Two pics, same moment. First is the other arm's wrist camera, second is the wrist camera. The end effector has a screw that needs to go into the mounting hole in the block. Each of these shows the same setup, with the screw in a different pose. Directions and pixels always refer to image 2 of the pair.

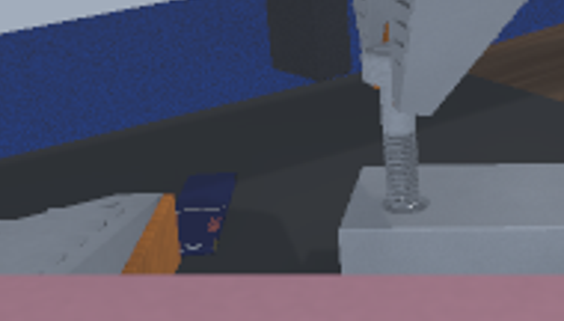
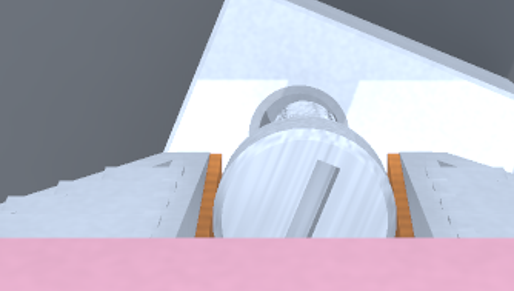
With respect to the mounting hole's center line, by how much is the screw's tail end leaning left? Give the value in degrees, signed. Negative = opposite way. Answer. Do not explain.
-0.1

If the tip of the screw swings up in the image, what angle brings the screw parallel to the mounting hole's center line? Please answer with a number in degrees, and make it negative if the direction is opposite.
0.1
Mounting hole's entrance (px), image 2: (299,135)

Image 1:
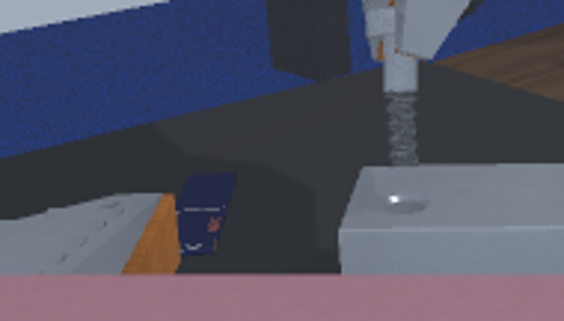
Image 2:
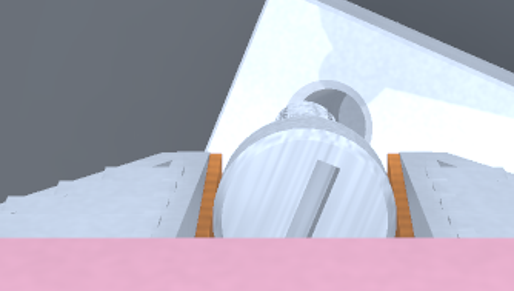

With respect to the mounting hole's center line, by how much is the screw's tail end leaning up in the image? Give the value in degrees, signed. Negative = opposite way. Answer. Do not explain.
-10.7

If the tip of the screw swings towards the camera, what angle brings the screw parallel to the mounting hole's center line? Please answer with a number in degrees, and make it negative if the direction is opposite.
16.1
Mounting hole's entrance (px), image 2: (326,127)
